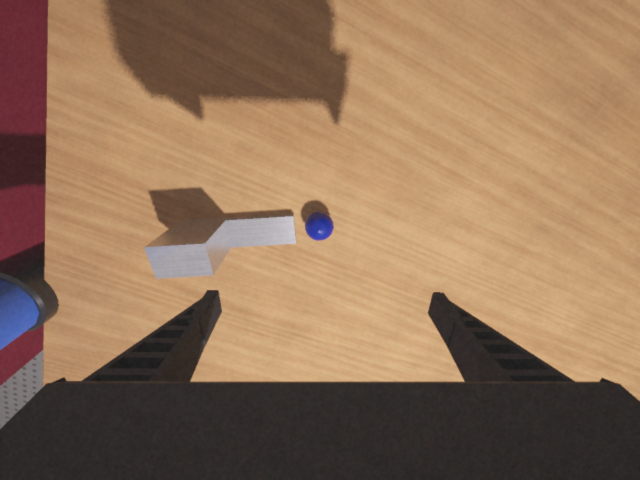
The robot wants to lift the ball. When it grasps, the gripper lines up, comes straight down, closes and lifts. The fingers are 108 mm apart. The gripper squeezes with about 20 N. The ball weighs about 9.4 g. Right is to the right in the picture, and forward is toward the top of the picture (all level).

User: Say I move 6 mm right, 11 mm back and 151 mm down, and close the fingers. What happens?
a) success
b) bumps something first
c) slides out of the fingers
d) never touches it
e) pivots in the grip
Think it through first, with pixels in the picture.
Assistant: Open fingertips: [274, 219] and [376, 220]
Their height above the table: 17 mm
Way in: clear.
The fingers overlap it by 14 mm from their tips.
Width at the pads: 30 mm
Once gripped, the pads press on it about 15° from head-on.
Weight: about 9.4 g
Center of mass: [319, 226], 8 mm horizontally from the middle of where it's gripped
The pads can hold that.
Answer: a

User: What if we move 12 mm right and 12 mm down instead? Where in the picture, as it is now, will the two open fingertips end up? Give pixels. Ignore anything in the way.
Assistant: [248, 287] and [442, 289]

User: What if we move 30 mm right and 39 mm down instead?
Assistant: [287, 262] and [451, 264]

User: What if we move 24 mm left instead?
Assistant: [173, 301] and [383, 303]

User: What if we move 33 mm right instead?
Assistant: [285, 300] and [492, 302]

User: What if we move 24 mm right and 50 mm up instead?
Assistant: [245, 391] and [553, 391]

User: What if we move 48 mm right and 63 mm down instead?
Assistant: [315, 246] and [460, 248]

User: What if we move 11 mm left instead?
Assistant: [198, 301] and [407, 303]

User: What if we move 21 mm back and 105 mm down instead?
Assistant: [261, 247] and [380, 249]
